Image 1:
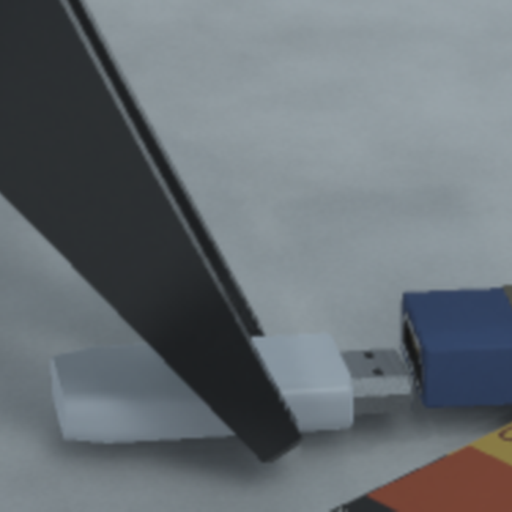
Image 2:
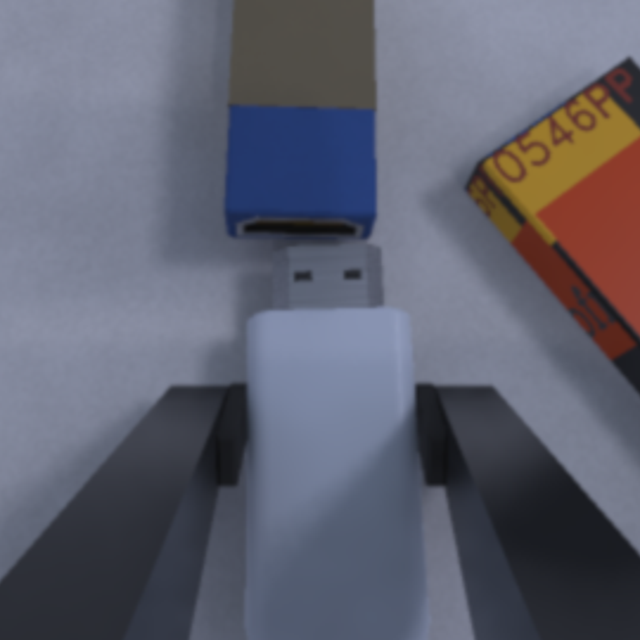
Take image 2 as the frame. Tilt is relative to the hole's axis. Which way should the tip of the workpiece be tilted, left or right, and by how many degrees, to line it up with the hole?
Right, 2 degrees
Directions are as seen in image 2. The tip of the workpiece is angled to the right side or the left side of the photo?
It is angled to the left side.
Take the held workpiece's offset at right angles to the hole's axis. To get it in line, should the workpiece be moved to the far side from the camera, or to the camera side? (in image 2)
To the camera side, 2.5 mm.
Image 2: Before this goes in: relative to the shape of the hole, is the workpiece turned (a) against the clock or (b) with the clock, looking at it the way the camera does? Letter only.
a
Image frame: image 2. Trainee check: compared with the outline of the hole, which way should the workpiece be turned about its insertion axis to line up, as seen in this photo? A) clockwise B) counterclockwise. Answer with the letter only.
A
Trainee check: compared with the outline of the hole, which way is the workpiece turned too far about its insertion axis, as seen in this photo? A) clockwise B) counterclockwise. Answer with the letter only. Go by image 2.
B
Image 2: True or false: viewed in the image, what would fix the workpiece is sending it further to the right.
False
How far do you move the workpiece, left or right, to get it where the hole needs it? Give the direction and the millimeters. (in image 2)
3.5 mm left
